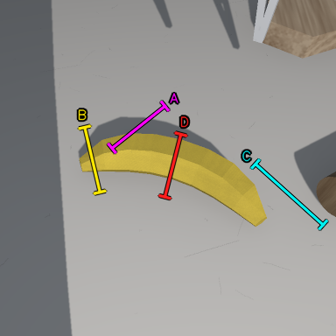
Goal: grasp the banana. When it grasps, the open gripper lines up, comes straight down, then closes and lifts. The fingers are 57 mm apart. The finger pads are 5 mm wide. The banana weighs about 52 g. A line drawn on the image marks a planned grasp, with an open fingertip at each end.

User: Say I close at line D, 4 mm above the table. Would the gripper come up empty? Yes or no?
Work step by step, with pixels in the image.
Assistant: Open fingertips: [164, 196] and [180, 134]
Way in: clear.
The fingers overlap it by 21 mm from their tips.
Width at the pads: 29 mm
Once gripped, the pads press on it head-on.
Weight: about 52 g
Center of mass: [174, 166], 2 mm horizontally from the middle of where it's gripped
The pads can hold that.
Answer: No
